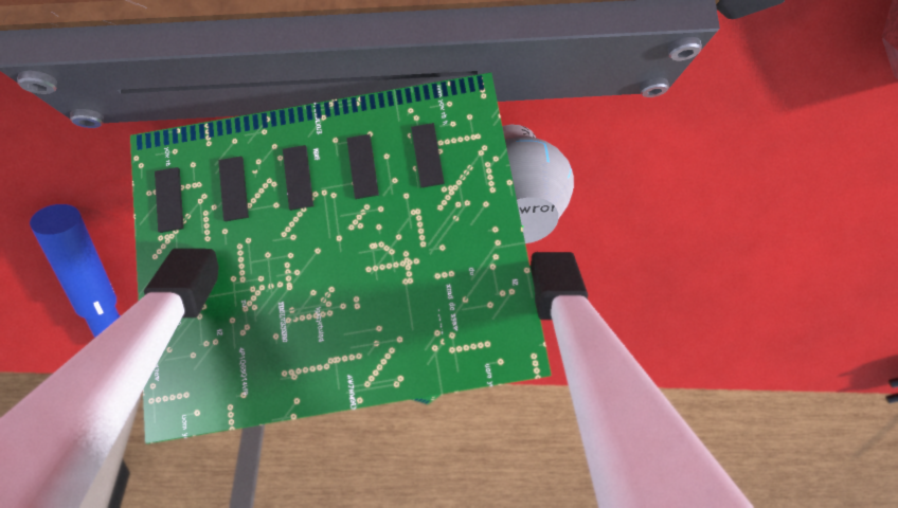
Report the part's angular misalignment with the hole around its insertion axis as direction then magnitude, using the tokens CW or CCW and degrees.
CCW 4
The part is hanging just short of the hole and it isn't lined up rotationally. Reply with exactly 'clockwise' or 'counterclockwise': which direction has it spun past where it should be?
counterclockwise
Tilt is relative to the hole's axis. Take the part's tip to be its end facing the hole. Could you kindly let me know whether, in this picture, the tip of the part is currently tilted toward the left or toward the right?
The tip is tilted toward the left.
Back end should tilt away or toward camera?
away
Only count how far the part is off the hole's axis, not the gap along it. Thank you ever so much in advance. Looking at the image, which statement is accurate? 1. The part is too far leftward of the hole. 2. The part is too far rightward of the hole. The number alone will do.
2
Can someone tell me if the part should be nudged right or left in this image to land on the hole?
It should be nudged left.
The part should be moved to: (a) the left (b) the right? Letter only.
a
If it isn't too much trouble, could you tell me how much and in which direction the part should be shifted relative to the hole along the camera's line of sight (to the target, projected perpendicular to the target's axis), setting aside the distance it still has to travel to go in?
3 mm away from the camera
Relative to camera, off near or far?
Near
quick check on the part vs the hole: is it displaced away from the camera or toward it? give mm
toward the camera, 3 mm
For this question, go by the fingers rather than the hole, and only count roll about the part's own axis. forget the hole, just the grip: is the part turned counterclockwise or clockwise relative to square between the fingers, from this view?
counterclockwise
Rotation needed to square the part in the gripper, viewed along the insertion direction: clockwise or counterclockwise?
Clockwise
